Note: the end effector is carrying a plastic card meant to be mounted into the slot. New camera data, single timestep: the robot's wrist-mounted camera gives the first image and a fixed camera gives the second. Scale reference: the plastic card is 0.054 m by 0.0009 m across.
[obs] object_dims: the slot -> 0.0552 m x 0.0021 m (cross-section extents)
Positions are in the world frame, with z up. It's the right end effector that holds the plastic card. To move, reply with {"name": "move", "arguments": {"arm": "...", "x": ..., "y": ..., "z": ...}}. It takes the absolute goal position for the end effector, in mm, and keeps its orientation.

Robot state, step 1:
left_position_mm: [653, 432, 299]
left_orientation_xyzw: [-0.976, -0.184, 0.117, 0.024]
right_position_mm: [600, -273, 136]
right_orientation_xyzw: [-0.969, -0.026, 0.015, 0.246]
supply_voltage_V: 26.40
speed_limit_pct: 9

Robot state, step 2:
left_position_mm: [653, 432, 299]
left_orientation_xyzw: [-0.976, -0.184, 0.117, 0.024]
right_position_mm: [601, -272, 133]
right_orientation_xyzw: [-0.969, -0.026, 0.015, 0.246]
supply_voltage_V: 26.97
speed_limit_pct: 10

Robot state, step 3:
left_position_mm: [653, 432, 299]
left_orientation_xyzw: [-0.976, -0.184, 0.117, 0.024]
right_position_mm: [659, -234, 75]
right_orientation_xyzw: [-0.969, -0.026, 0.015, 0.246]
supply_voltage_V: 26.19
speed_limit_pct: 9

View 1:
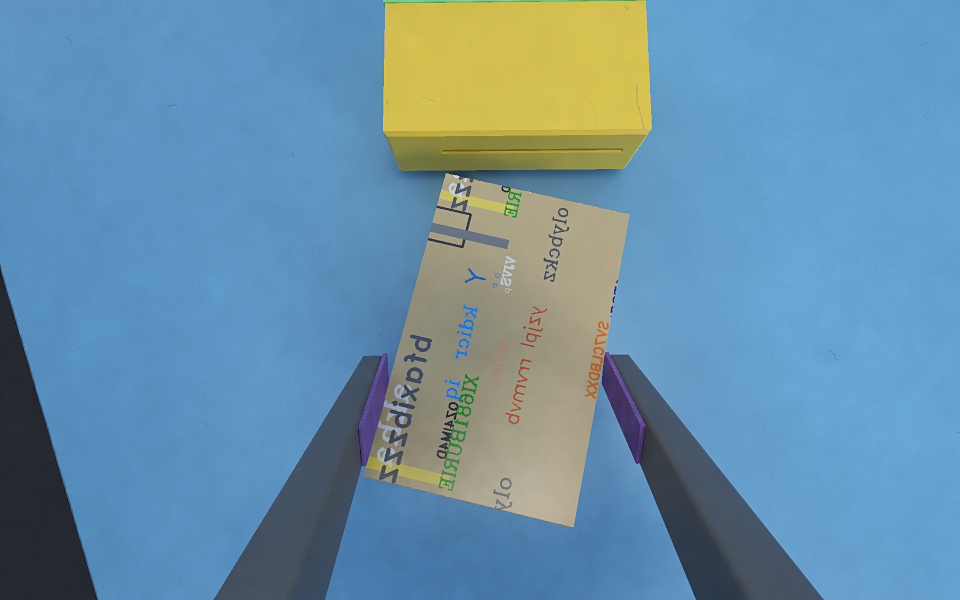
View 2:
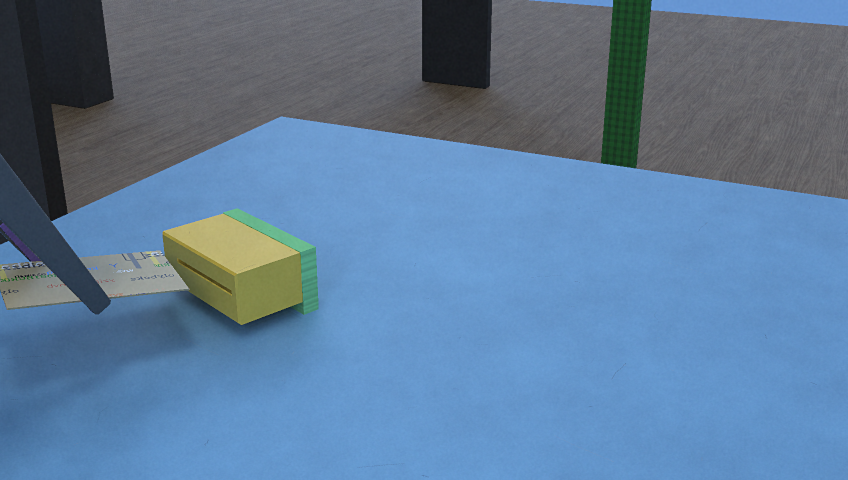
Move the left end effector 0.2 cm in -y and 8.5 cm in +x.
{"name": "move", "arguments": {"arm": "left", "x": 738, "y": 430, "z": 299}}
